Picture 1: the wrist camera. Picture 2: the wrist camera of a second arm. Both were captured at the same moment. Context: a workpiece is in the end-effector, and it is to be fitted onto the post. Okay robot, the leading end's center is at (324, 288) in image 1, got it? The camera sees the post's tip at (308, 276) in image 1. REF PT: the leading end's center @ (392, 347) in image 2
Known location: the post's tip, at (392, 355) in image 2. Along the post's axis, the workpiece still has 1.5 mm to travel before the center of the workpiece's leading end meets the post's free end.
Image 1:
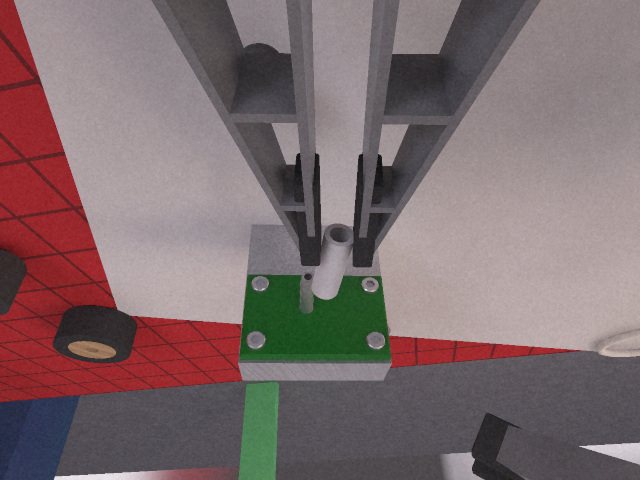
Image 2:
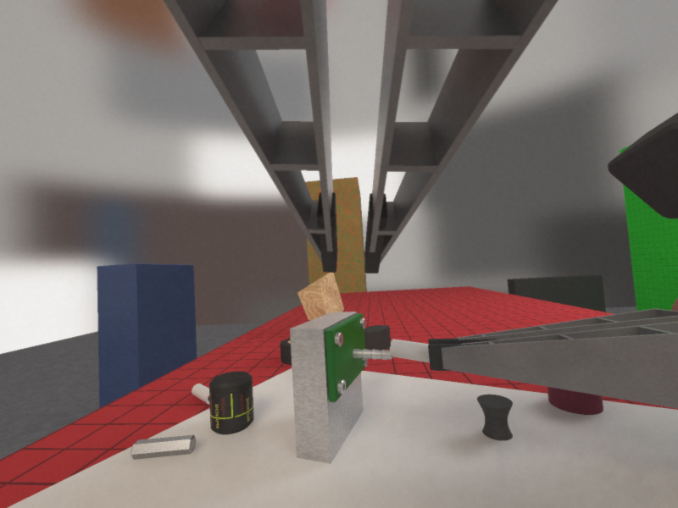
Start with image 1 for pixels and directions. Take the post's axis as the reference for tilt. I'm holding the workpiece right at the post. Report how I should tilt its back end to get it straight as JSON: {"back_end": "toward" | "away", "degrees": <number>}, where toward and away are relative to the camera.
{"back_end": "toward", "degrees": 6}
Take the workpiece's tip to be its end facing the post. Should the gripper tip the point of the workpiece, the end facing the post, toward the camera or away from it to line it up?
Away from it
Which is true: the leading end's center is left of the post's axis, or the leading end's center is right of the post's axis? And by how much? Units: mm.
Right, 6 mm
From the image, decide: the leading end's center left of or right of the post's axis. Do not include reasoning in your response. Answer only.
Right
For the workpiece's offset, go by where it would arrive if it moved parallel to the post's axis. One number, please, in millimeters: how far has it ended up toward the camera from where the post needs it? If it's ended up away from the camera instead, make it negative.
+5 mm
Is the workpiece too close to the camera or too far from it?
Too close
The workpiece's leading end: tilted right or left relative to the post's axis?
Left
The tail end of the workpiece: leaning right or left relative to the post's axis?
Right
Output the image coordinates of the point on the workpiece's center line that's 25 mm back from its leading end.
(338, 238)
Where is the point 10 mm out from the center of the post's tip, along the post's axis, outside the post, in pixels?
(309, 260)
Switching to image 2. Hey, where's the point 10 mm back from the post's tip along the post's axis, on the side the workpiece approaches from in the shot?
(410, 355)
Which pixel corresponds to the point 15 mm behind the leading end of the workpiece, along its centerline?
(420, 351)
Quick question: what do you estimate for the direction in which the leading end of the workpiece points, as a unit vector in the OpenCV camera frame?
[-0.89, -0.01, 0.45]
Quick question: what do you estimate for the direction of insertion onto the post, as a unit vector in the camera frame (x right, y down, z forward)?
[-0.93, 0.07, 0.35]
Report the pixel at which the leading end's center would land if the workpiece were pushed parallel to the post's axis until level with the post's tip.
(389, 347)
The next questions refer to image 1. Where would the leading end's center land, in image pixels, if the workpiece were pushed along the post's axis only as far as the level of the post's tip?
(324, 290)
